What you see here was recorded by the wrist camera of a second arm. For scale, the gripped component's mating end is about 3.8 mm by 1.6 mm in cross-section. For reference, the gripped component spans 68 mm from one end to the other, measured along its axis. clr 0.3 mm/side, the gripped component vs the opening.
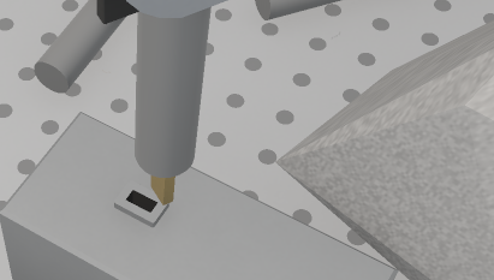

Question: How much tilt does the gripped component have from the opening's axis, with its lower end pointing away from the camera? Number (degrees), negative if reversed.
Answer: -2

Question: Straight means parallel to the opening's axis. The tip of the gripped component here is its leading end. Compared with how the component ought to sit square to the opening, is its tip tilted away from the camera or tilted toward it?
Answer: Toward it

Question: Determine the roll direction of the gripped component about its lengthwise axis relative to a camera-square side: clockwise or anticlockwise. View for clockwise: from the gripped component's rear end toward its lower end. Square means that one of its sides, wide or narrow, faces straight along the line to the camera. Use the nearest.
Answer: Anticlockwise

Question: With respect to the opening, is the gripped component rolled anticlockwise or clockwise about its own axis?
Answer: Clockwise

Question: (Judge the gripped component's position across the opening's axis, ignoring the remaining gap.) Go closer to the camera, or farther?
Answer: Farther.

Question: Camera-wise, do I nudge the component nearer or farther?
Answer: farther
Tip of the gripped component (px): x=161, y=194
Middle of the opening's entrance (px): x=141, y=201
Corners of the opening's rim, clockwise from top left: x=133, y=189, x=158, y=202, x=150, y=213, x=125, y=199
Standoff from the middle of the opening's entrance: 0.47 cm
